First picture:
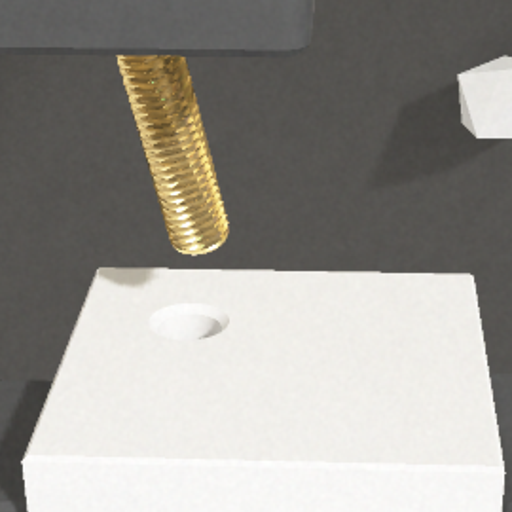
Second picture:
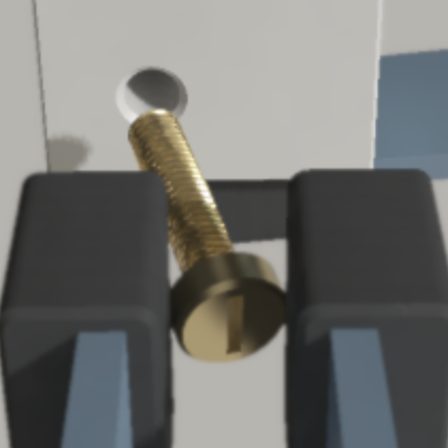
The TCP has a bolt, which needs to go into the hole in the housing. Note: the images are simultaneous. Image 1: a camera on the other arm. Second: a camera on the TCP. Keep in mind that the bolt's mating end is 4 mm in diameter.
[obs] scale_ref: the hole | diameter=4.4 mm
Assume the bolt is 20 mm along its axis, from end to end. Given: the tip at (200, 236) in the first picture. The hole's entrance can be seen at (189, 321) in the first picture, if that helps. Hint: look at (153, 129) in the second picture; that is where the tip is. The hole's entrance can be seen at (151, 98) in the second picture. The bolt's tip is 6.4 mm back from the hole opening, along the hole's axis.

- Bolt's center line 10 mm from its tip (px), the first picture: (165, 108)

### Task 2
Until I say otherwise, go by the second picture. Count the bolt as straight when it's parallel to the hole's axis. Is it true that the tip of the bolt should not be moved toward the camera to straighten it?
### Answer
Yes

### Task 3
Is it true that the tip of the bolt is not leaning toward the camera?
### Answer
No
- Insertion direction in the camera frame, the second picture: [-0.01, -0.57, 0.82]
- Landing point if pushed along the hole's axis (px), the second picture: (156, 86)
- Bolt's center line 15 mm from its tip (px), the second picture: (211, 269)
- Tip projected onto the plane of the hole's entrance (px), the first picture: (203, 324)
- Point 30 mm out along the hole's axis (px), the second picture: (134, 345)

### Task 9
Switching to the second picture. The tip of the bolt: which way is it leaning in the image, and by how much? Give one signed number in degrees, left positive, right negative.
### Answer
17°

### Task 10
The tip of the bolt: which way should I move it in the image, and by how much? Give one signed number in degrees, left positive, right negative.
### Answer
-17°

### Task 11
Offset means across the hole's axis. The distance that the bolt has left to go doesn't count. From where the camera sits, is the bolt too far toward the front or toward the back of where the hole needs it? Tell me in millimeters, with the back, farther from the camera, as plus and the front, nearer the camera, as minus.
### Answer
-1 mm

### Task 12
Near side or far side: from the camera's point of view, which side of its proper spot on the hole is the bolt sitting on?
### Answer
Near side

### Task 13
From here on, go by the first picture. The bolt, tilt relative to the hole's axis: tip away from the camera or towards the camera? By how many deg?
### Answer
15° away
